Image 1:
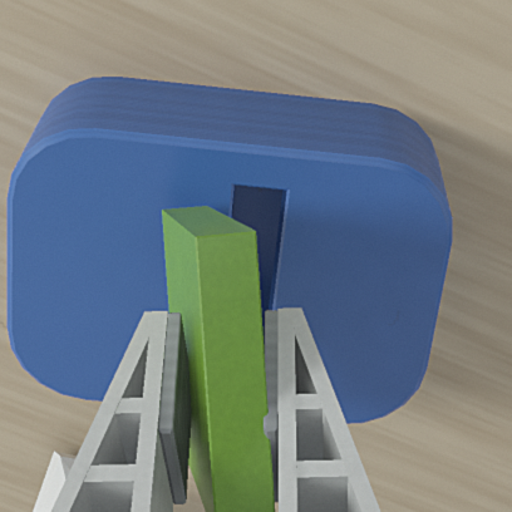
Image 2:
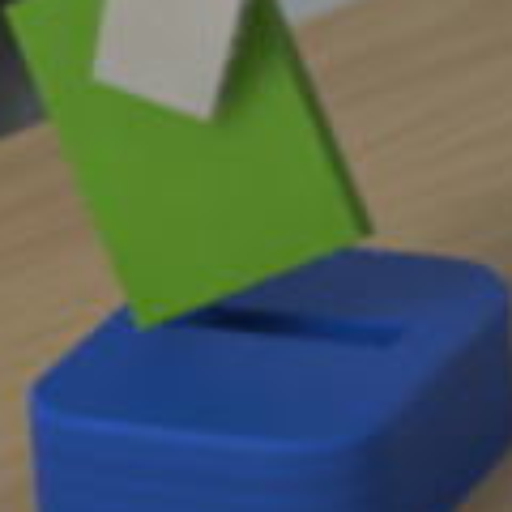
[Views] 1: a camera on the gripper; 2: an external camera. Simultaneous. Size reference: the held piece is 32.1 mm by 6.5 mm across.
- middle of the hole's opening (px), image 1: [249, 286]
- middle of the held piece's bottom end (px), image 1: [192, 319]
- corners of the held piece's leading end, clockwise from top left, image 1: [161, 209], [206, 205], [222, 427], [177, 433]
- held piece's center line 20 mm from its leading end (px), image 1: [208, 344]
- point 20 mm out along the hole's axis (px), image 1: [243, 367]
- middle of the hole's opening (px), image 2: [277, 322]
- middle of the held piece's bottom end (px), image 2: [257, 282]
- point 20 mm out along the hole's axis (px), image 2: [268, 175]
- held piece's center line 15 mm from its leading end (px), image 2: [210, 172]
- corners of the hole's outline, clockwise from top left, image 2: [147, 320], [171, 299], [410, 325], [388, 347]
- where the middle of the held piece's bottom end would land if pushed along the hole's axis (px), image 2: [261, 346]
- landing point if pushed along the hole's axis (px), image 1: [197, 286]
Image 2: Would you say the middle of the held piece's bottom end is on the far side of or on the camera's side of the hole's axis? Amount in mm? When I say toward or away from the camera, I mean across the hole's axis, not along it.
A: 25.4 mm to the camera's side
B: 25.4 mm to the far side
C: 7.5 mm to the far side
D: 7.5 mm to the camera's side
D
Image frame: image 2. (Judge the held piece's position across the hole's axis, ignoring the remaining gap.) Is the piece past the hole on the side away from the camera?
No
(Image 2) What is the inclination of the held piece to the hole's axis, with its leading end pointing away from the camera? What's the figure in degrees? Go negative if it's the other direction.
-20
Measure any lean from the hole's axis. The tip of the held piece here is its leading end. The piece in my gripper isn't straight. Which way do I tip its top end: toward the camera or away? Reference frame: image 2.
Toward the camera.
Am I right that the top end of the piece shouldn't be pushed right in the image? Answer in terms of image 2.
No
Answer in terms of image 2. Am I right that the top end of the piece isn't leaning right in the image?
Yes
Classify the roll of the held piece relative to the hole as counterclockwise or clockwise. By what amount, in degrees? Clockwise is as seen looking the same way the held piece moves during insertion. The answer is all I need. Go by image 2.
8° counterclockwise
